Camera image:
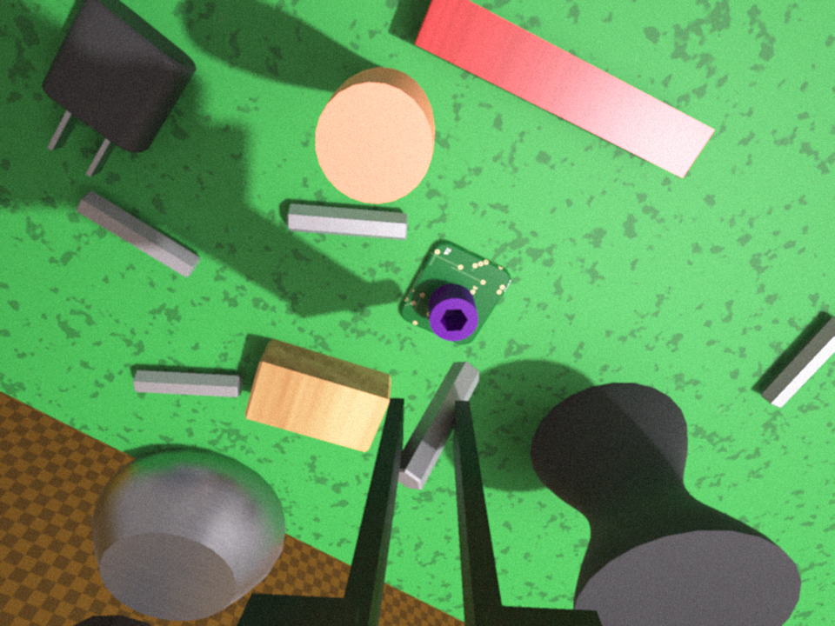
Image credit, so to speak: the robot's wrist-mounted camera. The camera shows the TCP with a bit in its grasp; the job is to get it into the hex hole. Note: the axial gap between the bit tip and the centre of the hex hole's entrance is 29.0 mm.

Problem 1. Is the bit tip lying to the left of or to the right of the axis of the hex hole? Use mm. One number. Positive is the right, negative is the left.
+1.8
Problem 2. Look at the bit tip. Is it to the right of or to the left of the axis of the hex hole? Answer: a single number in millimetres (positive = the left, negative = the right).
-1.8
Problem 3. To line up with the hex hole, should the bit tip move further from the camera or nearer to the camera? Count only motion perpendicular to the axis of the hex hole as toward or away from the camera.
nearer
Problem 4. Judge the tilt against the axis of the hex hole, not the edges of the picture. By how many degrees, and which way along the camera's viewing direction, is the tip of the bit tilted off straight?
14° toward the camera
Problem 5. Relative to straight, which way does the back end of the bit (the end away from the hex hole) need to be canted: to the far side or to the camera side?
Camera side
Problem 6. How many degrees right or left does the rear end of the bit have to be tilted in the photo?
30° right.
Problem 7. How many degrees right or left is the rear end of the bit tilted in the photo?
30° left.
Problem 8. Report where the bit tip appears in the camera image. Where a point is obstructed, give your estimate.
(466, 370)
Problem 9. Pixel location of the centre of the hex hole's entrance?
(453, 320)
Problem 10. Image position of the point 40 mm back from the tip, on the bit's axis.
(408, 476)
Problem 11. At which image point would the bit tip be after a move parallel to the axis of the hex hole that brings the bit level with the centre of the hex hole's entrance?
(459, 325)
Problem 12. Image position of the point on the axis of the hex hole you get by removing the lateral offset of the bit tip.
(460, 364)
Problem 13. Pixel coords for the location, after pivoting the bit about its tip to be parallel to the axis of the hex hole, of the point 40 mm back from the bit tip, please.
(481, 459)
